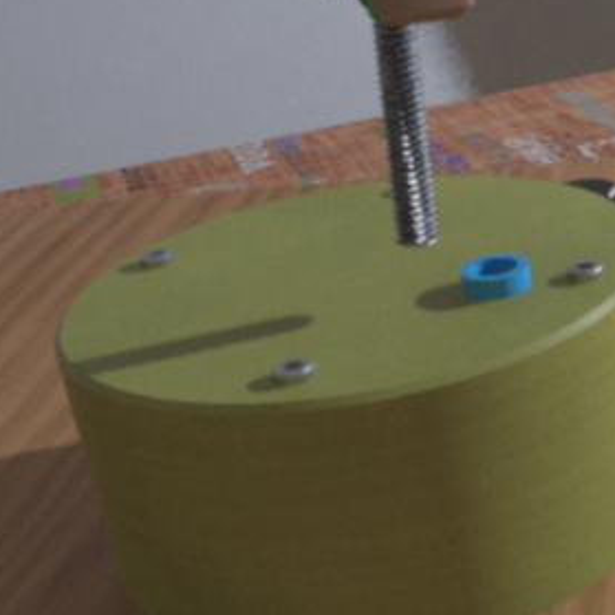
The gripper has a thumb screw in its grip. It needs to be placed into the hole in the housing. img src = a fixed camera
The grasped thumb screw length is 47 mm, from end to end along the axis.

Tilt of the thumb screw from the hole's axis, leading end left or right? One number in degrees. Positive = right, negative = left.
-4
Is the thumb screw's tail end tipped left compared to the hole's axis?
No
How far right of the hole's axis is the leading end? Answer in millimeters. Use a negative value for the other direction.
-9.9
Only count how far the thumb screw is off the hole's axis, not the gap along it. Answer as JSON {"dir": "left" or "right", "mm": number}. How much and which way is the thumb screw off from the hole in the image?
{"dir": "left", "mm": 9.9}
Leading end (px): (416, 241)
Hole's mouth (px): (494, 266)
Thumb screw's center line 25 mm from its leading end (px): (398, 64)
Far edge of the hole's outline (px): (492, 258)
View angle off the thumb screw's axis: 69°
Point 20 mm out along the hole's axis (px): (473, 130)
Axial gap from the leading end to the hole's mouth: 5.0 mm
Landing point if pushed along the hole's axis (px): (422, 274)
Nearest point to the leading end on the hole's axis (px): (489, 233)
